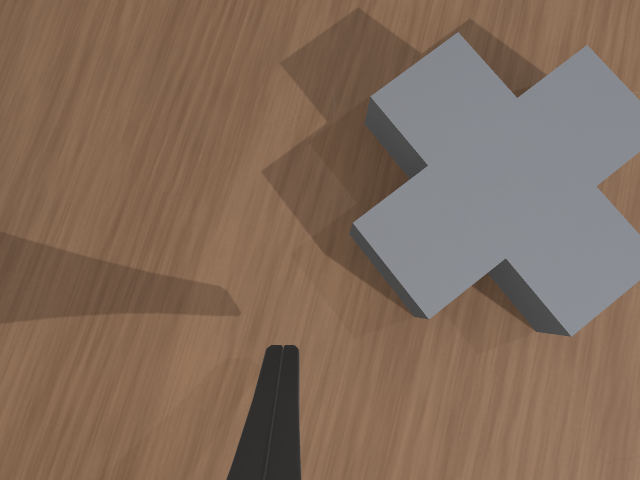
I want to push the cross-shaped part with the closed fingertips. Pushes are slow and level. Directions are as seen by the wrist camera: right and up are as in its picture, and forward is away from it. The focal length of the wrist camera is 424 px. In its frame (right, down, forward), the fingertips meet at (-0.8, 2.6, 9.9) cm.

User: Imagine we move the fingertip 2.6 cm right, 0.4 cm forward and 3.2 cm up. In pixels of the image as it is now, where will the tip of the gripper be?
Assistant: (391, 215)

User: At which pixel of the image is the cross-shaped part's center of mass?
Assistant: (498, 185)

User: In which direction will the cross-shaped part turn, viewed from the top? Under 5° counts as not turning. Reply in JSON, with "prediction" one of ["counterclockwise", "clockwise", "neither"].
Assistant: {"prediction": "clockwise"}
